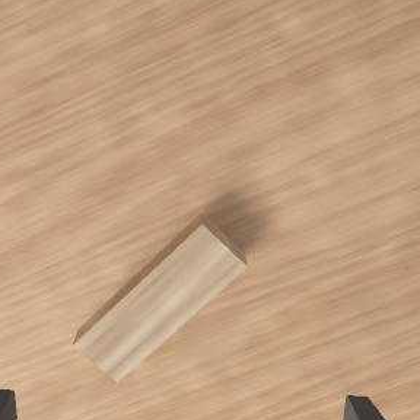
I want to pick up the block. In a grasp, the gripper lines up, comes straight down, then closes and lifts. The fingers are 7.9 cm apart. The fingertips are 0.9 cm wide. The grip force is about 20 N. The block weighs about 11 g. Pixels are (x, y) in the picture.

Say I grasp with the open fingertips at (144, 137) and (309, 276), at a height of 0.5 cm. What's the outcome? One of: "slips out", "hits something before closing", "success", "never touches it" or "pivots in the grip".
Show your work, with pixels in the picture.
Way in: clear.
Between the pads: nothing. They close 0.4 cm to the side of it.
Answer: never touches it
